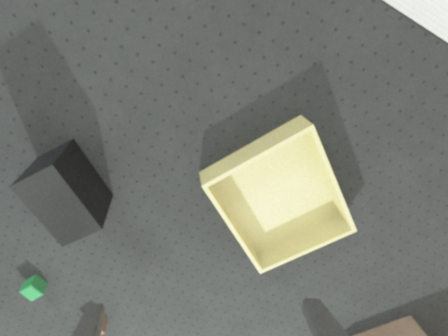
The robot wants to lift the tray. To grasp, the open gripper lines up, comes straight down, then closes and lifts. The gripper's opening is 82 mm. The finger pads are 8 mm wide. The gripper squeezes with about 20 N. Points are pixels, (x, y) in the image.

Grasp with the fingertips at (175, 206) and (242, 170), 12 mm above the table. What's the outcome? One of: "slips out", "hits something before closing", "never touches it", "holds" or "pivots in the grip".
holds
